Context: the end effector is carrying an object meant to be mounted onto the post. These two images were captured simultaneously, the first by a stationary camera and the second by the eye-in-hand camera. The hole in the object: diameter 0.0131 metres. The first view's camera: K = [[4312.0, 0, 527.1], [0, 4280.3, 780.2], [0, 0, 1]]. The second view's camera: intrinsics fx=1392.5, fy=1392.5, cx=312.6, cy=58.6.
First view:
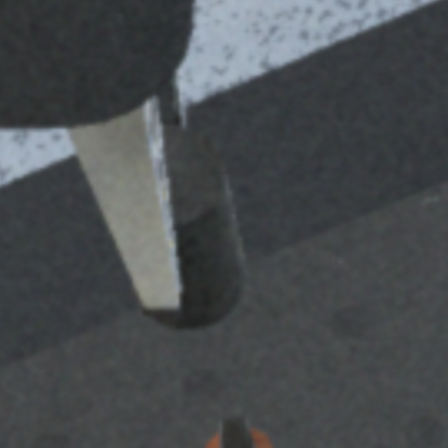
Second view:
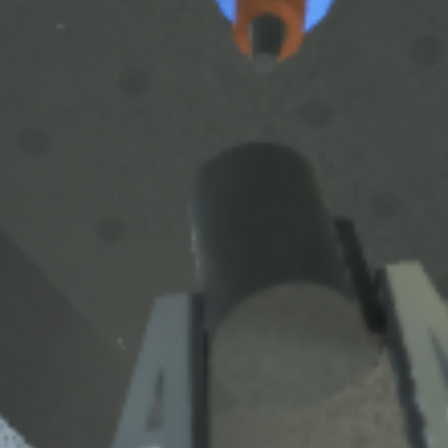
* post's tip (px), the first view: (231, 410)
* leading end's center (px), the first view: (190, 281)
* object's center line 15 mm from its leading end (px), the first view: (178, 228)
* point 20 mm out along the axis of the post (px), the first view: (217, 325)
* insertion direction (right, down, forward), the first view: [0.05, 0.56, 0.82]
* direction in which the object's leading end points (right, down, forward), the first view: [0.05, 0.40, 0.92]
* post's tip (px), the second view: (264, 64)
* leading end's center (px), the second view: (254, 199)
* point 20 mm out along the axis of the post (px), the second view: (255, 137)
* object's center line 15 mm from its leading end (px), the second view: (271, 270)
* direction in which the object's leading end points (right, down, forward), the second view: [-0.16, -0.44, 0.88]
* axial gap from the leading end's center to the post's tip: 30.3 mm
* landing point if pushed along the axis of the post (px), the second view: (267, 80)
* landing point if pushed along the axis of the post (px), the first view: (213, 412)

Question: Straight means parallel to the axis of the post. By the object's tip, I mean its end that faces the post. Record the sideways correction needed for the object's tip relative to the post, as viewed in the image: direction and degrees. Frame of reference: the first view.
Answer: Left, 2°

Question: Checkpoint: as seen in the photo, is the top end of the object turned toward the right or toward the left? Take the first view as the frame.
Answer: left

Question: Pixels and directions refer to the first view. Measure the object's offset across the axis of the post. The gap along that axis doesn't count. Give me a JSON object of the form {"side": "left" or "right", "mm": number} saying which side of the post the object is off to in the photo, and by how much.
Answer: {"side": "left", "mm": 2.7}

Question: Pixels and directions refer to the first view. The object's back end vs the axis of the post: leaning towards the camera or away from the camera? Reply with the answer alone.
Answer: towards

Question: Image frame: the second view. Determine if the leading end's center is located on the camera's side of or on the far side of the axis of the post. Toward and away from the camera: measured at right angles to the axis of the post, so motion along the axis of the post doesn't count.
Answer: far side

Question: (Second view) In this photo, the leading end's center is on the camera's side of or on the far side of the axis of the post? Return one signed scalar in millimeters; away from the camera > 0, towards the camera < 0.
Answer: 2.6
